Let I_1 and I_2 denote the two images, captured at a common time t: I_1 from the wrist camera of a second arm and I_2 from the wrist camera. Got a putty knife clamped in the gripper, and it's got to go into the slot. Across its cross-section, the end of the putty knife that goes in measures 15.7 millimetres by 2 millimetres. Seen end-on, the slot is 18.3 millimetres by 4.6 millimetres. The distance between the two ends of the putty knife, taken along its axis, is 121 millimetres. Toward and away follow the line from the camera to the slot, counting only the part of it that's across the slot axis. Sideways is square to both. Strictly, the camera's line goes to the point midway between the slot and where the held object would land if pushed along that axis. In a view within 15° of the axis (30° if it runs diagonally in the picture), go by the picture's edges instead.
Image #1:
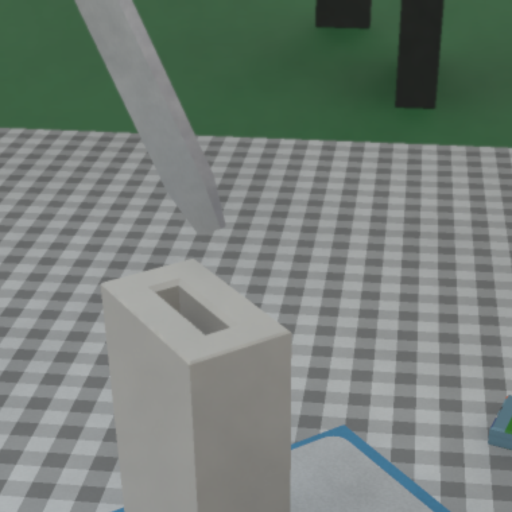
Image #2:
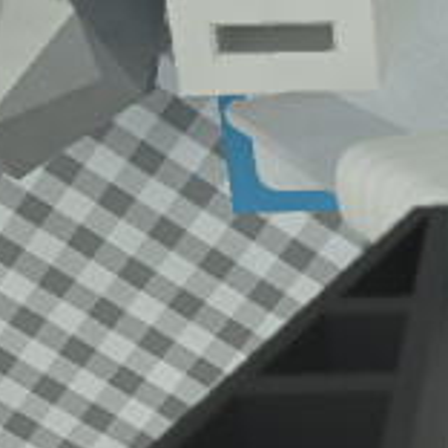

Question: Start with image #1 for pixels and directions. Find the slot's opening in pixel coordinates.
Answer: (191, 305)
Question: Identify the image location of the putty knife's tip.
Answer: (211, 230)
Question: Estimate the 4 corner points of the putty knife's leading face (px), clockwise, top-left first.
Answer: (197, 233), (202, 231), (226, 226), (220, 229)
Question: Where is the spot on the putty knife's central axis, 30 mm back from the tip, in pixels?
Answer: (126, 52)
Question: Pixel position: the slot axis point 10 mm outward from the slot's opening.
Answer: (189, 250)
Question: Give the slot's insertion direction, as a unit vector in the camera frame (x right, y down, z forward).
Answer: [0.00, 0.84, 0.55]
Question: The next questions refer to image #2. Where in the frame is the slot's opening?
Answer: (274, 41)
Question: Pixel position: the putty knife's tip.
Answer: (264, 98)
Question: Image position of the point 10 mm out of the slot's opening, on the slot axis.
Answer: (263, 66)
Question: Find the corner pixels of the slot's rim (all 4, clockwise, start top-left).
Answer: (214, 28), (331, 25), (333, 53), (217, 56)
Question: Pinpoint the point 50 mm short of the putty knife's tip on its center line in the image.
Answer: (367, 157)
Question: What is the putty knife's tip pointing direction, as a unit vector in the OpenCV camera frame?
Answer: [-0.43, -0.18, 0.88]
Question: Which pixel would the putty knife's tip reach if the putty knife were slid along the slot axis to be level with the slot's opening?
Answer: (278, 66)
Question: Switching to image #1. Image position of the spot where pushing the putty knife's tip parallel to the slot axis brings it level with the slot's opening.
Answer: (214, 298)
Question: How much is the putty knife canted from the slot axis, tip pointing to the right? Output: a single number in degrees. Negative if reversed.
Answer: 23.1
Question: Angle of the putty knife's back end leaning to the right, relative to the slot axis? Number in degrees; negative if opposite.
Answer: -23.1
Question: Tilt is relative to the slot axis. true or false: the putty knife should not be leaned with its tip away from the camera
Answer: false
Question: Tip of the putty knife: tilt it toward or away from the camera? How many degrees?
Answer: Away, 17.8°
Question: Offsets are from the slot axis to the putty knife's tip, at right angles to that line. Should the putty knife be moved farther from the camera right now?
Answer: No
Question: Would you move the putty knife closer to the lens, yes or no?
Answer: Yes
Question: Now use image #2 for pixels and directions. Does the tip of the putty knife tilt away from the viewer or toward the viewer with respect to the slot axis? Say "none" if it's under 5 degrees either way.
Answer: Away
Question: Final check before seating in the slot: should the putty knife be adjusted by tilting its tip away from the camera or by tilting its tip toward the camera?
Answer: It should be adjusted by tilting its tip 24.0° toward the camera.
